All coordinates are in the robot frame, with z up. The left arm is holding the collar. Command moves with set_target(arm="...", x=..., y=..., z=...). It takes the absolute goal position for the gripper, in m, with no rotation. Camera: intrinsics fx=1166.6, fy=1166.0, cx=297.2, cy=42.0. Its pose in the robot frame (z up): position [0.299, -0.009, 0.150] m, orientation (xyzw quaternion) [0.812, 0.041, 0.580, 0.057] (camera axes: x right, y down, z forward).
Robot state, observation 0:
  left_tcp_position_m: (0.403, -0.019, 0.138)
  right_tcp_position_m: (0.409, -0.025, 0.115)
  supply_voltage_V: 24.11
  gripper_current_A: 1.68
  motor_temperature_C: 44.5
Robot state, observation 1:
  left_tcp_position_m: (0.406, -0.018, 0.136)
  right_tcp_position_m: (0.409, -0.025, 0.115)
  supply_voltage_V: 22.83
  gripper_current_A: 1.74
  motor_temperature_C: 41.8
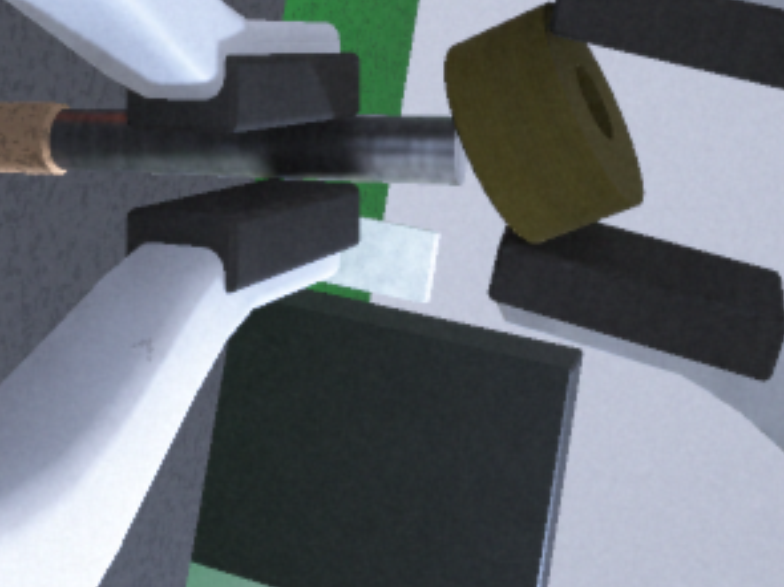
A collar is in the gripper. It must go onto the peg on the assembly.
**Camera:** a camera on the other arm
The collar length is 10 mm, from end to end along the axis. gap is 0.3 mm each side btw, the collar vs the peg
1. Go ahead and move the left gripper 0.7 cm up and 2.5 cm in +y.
set_target(arm="left", x=0.406, y=0.007, z=0.143)
